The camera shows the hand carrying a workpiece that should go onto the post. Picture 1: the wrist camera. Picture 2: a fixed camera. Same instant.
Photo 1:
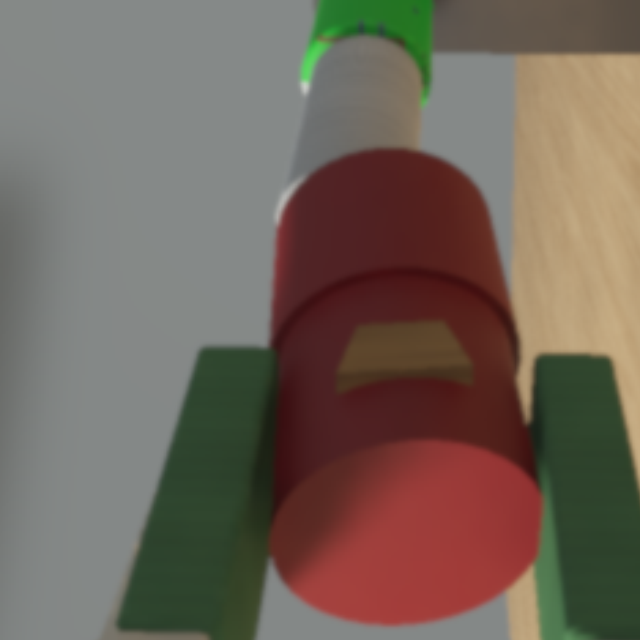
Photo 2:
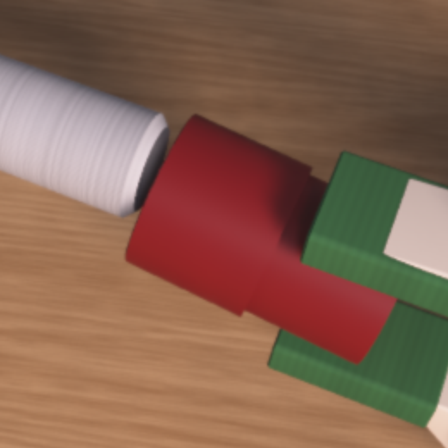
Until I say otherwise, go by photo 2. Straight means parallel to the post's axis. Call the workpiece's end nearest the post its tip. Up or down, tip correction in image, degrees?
Down 4.4°
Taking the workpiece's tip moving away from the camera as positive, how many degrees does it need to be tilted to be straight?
4.2°
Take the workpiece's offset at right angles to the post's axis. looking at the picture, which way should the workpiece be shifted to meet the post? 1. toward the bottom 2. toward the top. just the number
2
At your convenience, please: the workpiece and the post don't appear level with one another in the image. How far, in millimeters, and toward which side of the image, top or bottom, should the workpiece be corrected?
Toward the top, 2.7 mm
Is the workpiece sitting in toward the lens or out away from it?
out
